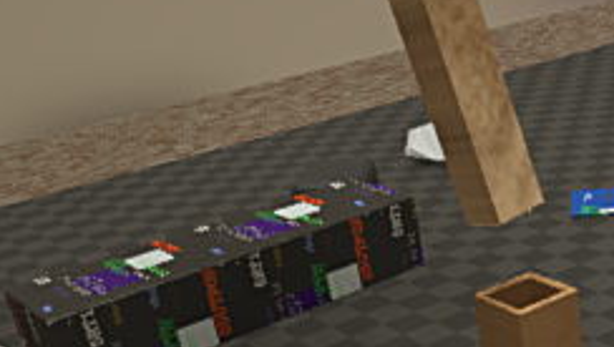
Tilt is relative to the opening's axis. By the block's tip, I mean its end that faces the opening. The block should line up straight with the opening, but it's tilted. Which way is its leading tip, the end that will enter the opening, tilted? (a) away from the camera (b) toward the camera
b

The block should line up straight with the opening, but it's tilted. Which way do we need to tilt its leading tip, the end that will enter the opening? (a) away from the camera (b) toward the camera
a

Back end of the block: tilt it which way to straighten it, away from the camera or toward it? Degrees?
Toward the camera, 6°

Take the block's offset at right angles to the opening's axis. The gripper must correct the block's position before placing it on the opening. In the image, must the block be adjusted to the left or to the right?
To the right

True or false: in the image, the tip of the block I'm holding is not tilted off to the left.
True
